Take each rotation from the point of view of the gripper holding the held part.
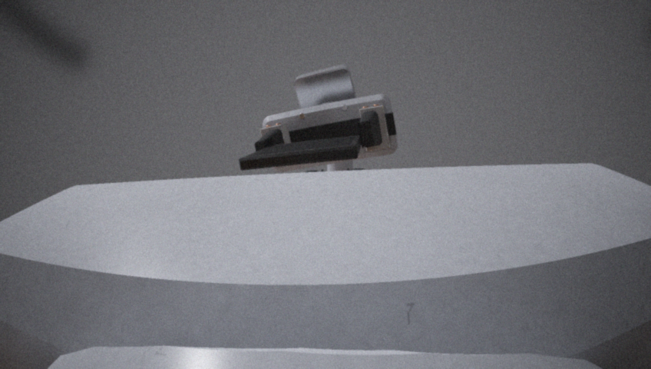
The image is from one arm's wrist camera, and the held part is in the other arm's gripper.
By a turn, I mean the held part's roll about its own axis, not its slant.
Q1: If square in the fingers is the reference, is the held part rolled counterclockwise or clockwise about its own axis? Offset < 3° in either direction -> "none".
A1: Counterclockwise
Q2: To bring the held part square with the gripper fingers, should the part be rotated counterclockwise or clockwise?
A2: Clockwise
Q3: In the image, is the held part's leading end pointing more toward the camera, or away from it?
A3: Toward
